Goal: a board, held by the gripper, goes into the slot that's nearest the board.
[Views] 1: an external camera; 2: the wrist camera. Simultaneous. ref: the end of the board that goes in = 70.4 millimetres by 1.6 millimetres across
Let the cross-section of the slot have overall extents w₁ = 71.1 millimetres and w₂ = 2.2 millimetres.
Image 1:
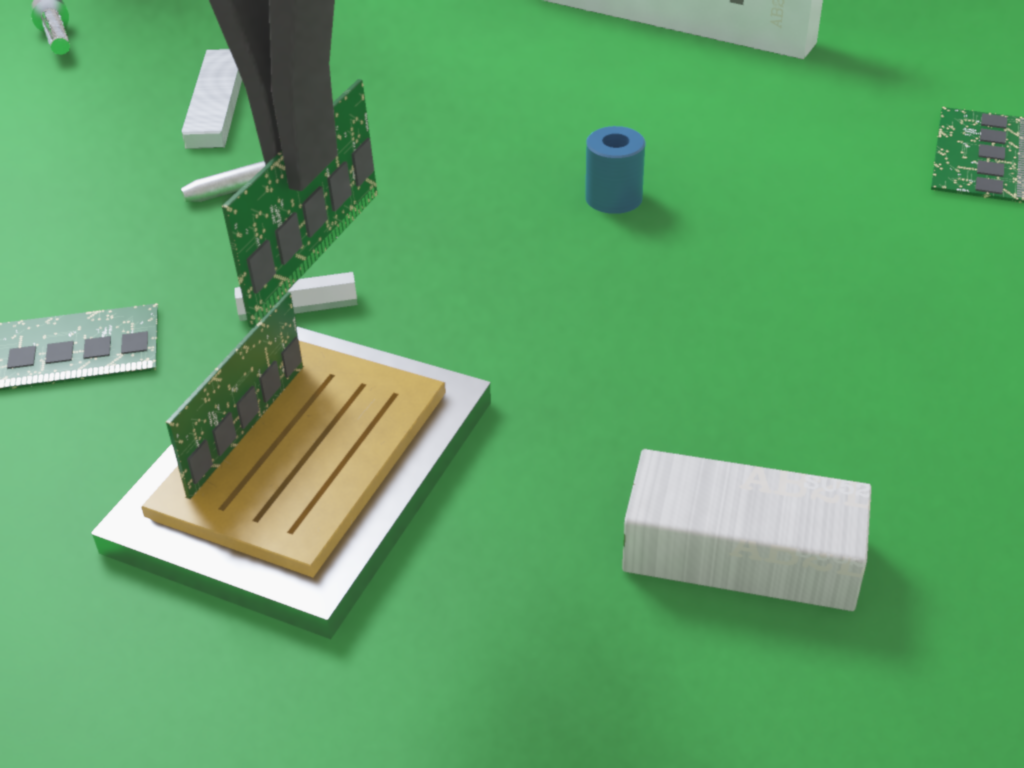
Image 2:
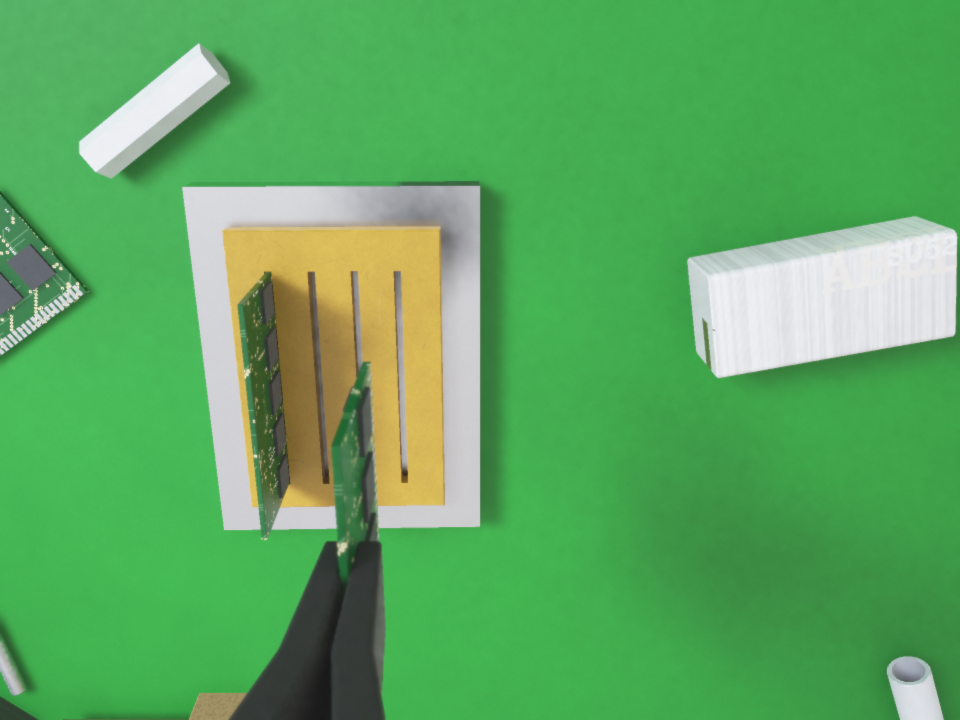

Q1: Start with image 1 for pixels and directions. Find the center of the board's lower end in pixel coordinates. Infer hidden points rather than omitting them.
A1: (317, 257)
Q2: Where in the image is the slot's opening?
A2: (345, 459)
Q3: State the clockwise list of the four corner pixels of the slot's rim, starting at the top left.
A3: (392, 393), (398, 395), (293, 533), (287, 531)
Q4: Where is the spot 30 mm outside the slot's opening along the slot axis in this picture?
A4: (335, 392)
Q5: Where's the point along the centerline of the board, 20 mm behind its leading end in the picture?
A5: (307, 199)
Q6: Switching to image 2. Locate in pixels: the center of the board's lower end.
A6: (374, 511)
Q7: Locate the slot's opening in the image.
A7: (401, 382)
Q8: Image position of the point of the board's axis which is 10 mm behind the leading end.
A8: (368, 536)
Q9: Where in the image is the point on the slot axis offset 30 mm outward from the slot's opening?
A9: (394, 421)
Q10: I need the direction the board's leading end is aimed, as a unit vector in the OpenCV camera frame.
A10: [0.00, -0.35, 0.94]
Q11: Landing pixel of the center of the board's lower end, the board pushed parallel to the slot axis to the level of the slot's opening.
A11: (399, 376)
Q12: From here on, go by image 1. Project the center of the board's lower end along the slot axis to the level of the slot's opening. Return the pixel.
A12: (346, 455)
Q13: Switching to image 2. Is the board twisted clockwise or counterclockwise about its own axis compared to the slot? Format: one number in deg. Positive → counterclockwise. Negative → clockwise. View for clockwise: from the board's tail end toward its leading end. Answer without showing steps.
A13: 0
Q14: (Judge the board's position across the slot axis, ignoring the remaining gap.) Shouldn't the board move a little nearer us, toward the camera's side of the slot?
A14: No
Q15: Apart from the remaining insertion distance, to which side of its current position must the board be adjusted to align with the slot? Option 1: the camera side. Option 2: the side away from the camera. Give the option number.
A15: 2
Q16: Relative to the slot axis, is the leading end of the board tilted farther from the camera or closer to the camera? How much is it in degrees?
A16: 0°
